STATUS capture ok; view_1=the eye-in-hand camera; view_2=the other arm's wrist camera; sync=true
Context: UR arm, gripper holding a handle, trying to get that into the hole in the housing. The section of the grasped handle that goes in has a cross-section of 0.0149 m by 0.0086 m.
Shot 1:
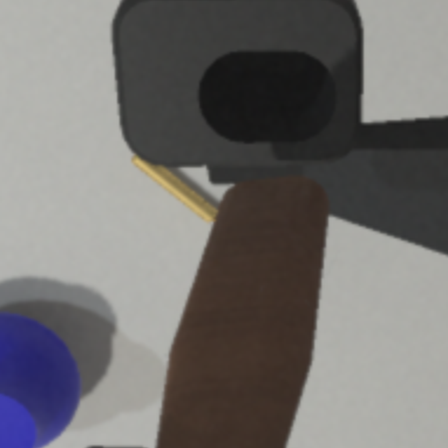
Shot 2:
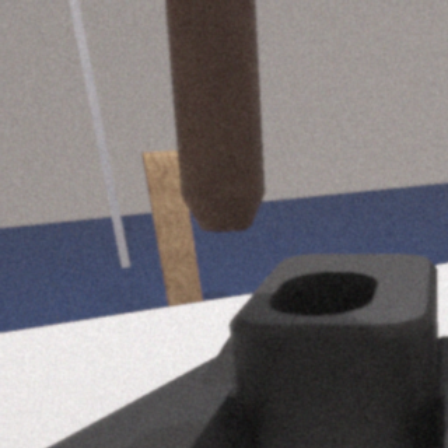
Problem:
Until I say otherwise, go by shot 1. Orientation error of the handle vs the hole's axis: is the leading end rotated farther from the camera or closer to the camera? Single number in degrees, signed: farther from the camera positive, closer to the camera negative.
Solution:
1
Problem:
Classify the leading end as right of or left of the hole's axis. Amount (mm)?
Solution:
right, 0.6 mm
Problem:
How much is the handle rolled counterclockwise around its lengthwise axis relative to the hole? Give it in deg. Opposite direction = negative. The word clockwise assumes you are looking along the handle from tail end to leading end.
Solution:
7
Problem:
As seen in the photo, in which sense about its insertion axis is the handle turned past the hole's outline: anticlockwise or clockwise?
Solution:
anticlockwise
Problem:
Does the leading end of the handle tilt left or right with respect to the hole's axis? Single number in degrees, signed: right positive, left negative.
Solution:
6
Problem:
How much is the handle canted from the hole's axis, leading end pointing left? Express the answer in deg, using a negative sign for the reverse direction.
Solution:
-6
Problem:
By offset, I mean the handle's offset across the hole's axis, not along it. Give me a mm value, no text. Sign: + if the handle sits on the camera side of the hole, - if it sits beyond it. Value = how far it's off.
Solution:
-11.3
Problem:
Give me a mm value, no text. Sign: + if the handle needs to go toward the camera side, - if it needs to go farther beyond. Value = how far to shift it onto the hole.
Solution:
11.3
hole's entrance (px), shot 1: (267, 97)
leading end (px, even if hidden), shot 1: (276, 198)
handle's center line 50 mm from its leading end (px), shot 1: (236, 377)
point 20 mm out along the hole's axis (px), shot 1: (269, 146)
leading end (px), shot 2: (227, 227)
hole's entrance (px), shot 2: (325, 291)
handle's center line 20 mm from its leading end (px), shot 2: (216, 50)
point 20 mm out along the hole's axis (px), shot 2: (314, 127)
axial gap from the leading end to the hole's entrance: 8.3 mm
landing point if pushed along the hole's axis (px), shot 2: (235, 293)
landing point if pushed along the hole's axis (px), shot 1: (275, 176)
